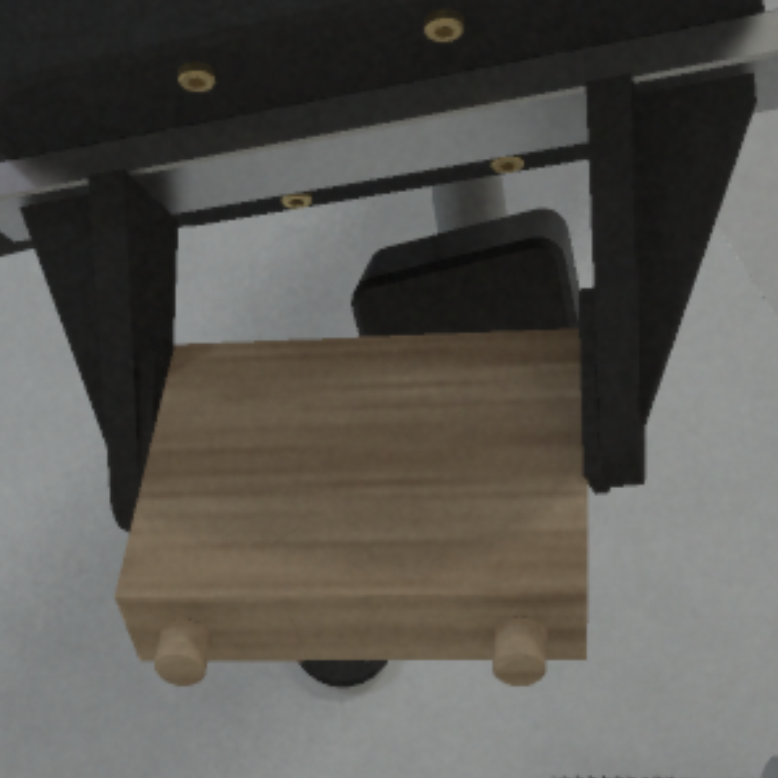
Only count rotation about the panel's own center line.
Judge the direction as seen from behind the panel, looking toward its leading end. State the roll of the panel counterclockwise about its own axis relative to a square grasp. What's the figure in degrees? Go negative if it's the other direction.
9
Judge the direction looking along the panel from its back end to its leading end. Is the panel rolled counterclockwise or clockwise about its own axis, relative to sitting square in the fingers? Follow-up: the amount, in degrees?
counterclockwise, 9°
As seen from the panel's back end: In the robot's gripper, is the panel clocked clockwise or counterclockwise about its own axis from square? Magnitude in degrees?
counterclockwise, 9°
